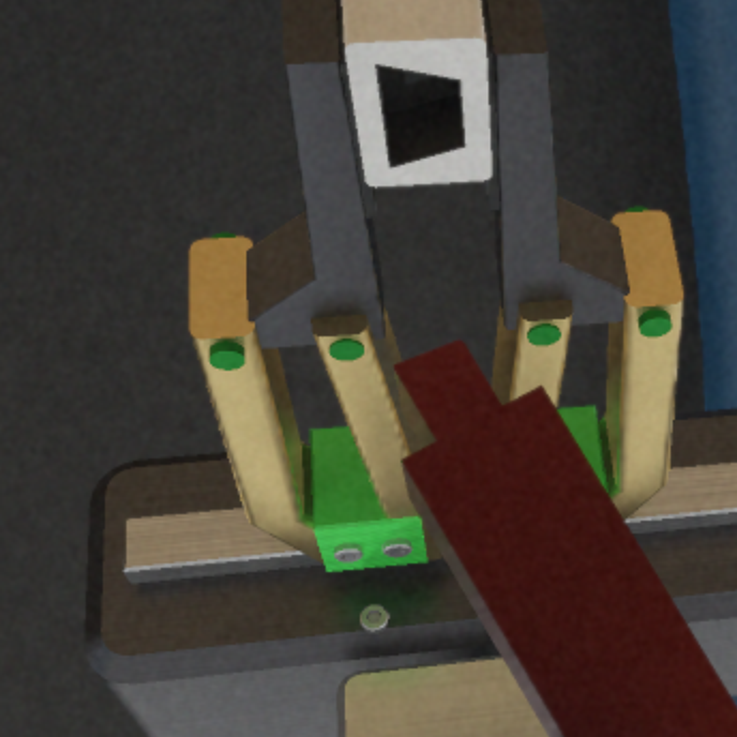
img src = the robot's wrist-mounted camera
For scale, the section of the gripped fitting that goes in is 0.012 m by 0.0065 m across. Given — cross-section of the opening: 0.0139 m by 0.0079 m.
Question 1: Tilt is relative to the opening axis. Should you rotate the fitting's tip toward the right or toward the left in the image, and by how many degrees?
Toward the right, 24°

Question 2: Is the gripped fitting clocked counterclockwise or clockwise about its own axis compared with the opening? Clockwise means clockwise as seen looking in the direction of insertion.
Counterclockwise

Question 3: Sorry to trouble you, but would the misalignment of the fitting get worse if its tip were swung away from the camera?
No

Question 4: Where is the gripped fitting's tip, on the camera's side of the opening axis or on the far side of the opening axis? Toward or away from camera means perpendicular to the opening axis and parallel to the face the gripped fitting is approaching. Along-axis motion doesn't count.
Camera's side

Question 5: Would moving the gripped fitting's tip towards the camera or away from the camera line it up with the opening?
Away

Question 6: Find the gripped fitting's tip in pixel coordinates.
[428, 370]

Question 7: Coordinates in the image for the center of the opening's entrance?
[423, 116]

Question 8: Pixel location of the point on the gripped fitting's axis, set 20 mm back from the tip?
[545, 566]

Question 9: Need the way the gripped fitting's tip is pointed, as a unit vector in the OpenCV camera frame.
[-0.52, -0.85, 0.12]

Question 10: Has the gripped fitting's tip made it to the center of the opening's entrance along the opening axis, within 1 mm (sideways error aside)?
No

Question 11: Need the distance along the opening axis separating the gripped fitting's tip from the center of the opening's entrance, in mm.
31.3

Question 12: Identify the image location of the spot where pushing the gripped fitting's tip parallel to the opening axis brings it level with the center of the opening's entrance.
[406, 107]

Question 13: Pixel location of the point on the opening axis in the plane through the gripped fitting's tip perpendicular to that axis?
[447, 377]
